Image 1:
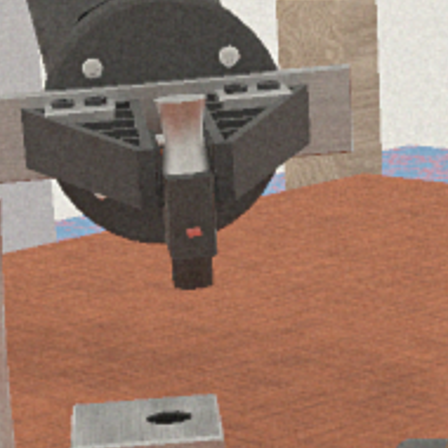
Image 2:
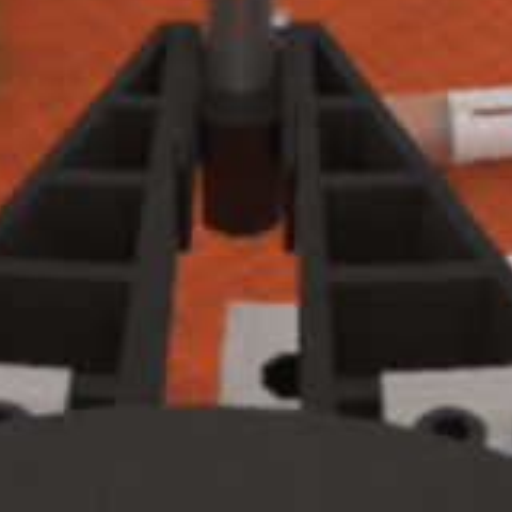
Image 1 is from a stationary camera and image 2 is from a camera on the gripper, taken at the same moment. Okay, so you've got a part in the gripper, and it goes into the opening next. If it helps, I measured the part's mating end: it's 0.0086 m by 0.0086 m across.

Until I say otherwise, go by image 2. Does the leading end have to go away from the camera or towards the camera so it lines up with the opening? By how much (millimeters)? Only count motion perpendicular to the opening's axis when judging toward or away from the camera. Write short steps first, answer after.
Image 2: leading end at [243, 219], opening at [294, 375]
Image 1: leading end at [193, 285], opening at [169, 417]
Let g be the gap along the axis, d the offset away from image 2's camera, and s the offset to the right in image 2
s ≈ -7.3 mm
In image 2 it looks 21.4 mm out along the axis: 0.68 g + 0.73 d + 0.02 s = 21.4
In image 1 it looks 28.0 mm out along the axis: 0.96 g - 0.28 d - 0.01 s = 28.0
Solving: g = 29.6 mm, d = 1.9 mm
=> towards, 1.9 mm
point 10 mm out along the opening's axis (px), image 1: [165, 374]
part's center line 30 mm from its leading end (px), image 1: [183, 145]
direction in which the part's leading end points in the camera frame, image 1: [0.09, 0.94, 0.34]
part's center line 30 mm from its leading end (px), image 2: [240, 31]
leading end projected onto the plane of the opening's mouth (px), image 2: [245, 366]
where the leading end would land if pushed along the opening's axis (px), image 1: [202, 417]
